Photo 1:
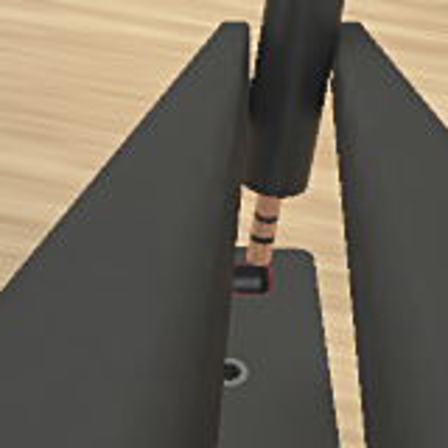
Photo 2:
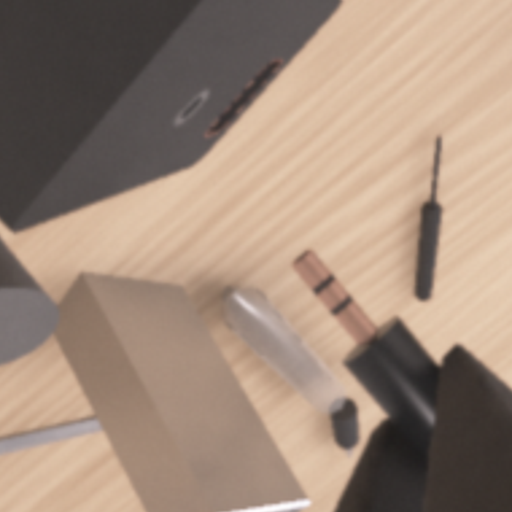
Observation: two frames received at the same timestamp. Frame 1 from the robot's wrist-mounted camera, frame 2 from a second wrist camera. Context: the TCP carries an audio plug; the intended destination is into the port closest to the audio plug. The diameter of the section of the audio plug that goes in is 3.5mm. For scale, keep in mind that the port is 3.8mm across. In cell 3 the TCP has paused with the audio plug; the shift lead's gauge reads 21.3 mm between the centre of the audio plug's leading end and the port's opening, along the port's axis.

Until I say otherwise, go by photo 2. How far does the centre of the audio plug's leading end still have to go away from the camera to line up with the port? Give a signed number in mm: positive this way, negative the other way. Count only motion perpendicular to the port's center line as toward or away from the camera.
0.1
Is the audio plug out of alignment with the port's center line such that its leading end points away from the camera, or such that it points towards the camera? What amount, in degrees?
0°
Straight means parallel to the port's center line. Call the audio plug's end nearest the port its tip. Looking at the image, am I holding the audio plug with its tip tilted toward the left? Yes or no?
No
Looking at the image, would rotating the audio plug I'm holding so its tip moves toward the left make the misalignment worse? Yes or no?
No
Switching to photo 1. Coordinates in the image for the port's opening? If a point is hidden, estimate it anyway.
[228, 371]
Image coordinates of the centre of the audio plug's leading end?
[257, 260]
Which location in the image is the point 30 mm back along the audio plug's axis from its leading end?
[291, 72]
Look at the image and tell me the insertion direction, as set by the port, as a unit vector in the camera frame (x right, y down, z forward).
[-0.08, 0.92, 0.39]
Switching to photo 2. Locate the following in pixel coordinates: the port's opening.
[191, 107]
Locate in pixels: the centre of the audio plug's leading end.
[299, 255]
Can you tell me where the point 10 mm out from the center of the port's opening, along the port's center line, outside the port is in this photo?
[252, 170]
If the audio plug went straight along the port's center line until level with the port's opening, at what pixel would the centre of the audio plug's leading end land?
[172, 126]
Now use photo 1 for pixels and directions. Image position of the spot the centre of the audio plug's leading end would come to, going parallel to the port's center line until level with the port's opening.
[248, 377]
